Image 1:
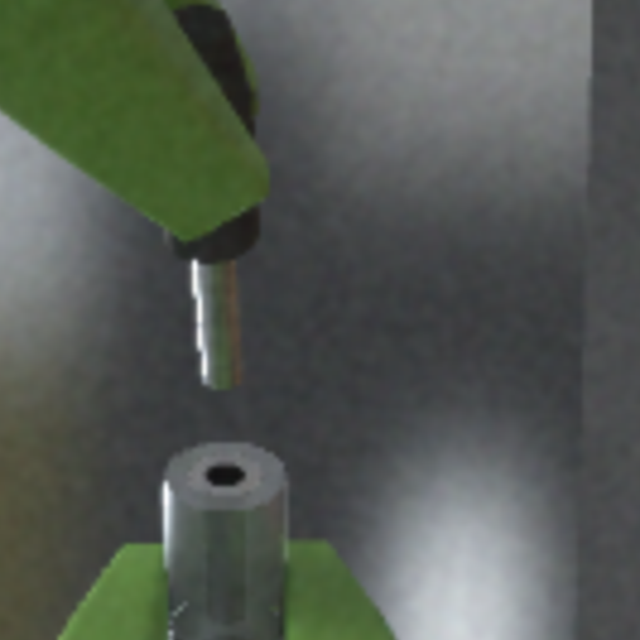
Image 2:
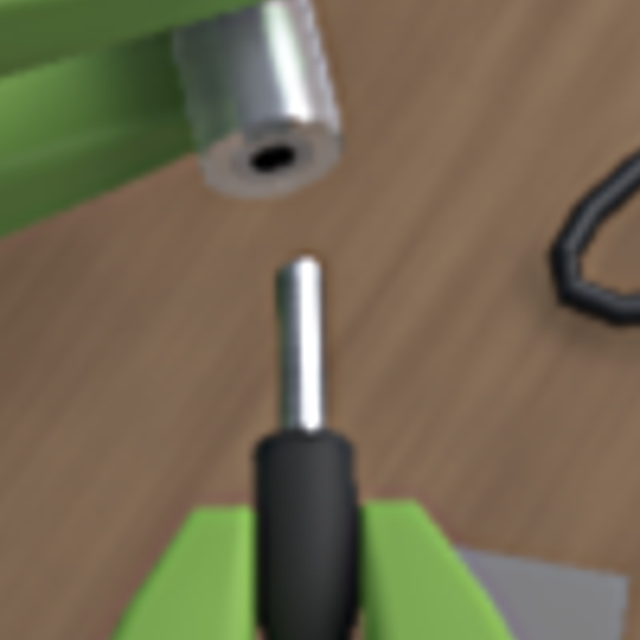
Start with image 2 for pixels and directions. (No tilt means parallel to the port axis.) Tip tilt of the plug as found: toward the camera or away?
As found, the tip is tilted 5° away from the camera.
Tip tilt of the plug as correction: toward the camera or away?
As correction, the tip should be tilted 5° toward the camera.
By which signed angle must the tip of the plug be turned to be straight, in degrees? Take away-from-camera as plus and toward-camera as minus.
-5°
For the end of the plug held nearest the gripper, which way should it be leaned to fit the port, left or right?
right
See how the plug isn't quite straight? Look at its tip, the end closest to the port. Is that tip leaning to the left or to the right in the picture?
Right
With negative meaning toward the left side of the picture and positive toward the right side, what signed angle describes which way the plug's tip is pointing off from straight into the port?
+10°
